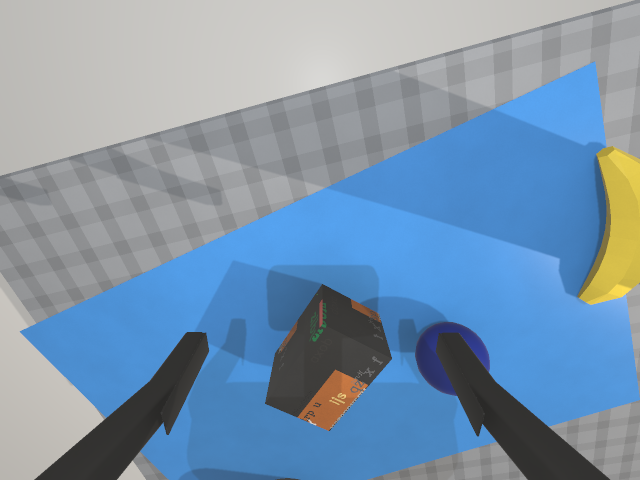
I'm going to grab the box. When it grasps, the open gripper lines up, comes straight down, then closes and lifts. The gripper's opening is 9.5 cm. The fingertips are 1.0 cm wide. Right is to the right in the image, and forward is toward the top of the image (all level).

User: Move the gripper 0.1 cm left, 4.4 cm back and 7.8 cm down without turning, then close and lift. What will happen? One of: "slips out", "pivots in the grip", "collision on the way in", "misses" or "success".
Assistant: success
